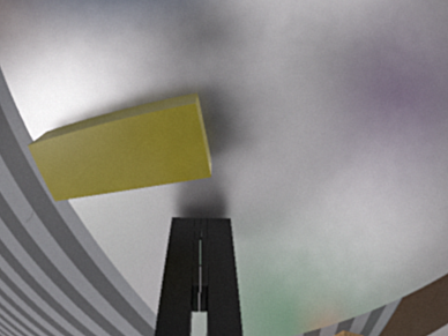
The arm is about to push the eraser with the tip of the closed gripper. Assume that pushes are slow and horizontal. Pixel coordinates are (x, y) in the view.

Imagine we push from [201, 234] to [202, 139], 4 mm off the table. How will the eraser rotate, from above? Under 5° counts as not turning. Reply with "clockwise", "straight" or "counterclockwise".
counterclockwise
